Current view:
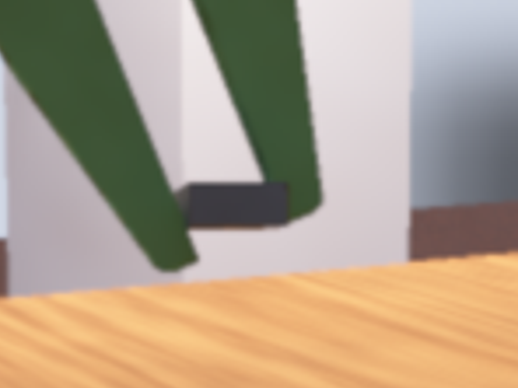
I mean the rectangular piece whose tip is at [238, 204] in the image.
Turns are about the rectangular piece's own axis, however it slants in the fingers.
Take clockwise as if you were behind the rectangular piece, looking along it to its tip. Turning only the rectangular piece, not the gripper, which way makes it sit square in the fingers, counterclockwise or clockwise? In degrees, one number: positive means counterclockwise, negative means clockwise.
-22.1
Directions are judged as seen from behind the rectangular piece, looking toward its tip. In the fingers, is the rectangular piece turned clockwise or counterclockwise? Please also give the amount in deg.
counterclockwise, 22.1°
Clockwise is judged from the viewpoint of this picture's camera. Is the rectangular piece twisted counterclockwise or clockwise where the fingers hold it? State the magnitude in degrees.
clockwise, 22.1°
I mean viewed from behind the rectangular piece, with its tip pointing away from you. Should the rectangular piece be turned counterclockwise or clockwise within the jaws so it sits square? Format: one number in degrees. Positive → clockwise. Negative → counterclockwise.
22.1
